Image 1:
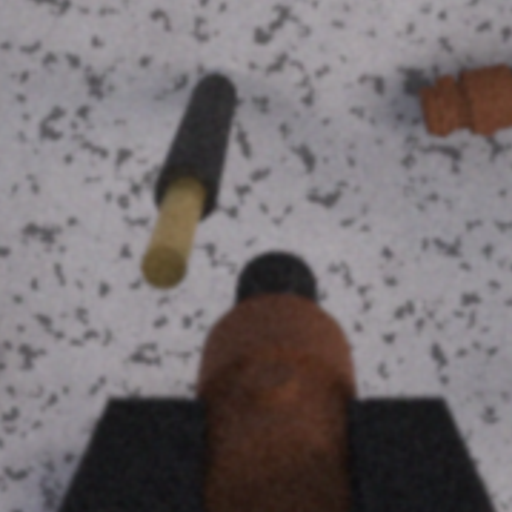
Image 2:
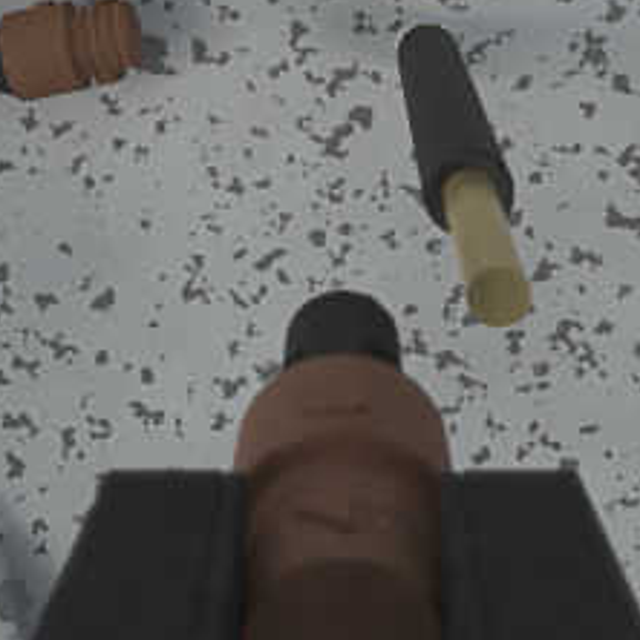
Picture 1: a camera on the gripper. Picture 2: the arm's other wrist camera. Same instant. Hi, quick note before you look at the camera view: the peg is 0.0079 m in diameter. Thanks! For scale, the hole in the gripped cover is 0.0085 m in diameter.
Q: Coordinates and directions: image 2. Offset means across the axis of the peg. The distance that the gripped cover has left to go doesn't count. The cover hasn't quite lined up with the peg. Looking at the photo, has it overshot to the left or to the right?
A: It has overshot to the left.
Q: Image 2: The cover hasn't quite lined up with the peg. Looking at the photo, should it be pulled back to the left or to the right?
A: It should be pulled back to the right.
